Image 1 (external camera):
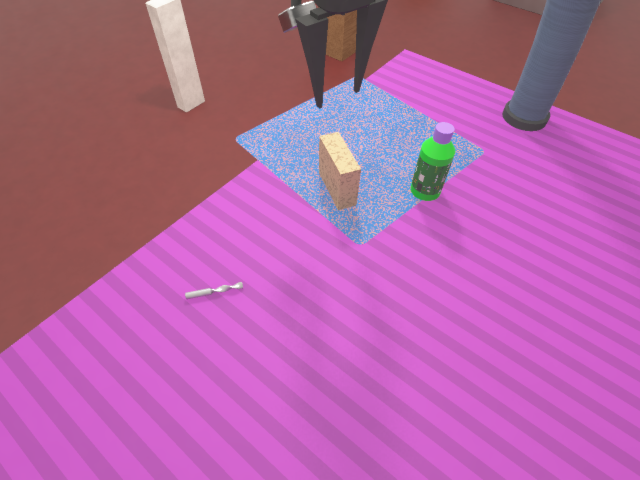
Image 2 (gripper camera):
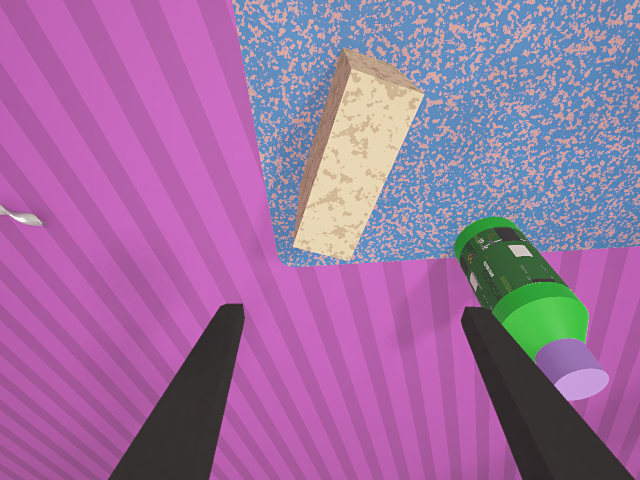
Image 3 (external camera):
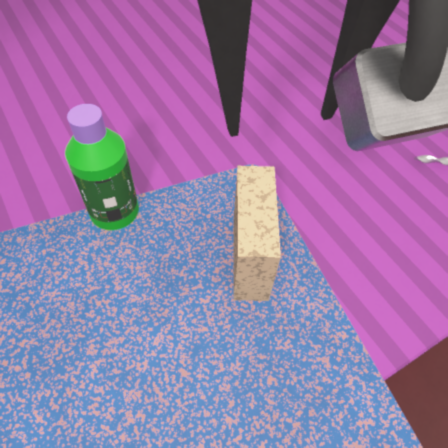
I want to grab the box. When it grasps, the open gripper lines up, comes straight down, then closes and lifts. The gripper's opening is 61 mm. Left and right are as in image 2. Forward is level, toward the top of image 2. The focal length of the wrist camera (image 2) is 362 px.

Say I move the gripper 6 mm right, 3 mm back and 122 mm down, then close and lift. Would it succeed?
Yes.

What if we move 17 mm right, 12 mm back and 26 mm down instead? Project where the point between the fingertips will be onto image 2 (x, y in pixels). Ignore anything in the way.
(393, 282)

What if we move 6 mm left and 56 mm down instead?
(330, 213)

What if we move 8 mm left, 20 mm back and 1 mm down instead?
(323, 355)

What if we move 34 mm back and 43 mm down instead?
(342, 296)

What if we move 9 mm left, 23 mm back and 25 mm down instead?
(321, 308)

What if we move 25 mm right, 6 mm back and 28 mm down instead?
(417, 267)

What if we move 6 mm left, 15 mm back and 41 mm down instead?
(330, 264)
